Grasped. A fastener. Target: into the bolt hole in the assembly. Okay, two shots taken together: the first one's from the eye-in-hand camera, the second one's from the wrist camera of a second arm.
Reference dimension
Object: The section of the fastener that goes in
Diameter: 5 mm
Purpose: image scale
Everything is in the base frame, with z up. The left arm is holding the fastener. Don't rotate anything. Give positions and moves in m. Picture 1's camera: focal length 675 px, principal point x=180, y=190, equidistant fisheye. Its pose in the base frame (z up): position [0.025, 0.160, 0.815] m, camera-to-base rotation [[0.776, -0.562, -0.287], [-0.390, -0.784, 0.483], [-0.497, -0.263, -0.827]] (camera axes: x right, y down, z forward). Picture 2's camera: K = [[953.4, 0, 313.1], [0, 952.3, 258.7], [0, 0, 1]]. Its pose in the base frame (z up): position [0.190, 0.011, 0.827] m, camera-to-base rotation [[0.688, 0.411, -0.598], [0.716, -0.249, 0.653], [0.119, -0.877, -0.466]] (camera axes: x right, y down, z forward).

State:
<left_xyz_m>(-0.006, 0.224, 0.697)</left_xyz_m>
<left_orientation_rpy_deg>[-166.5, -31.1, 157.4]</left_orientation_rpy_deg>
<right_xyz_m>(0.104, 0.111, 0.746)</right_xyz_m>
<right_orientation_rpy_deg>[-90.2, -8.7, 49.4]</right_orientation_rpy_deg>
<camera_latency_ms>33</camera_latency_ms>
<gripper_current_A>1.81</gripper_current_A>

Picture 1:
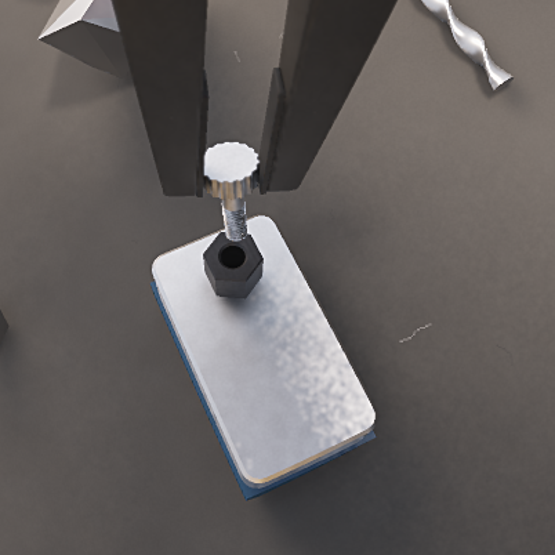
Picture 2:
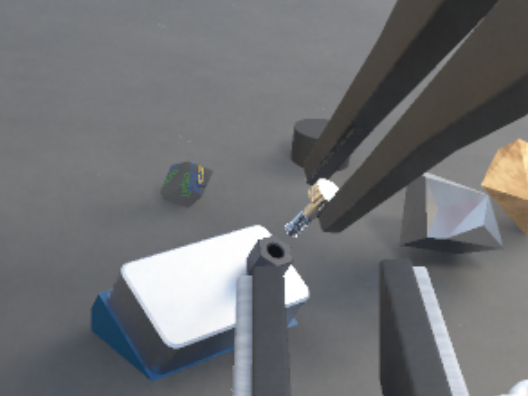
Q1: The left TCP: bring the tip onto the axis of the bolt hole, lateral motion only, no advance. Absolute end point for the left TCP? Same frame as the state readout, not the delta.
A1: (-0.007, 0.224, 0.697)

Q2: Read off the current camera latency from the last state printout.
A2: 33 ms
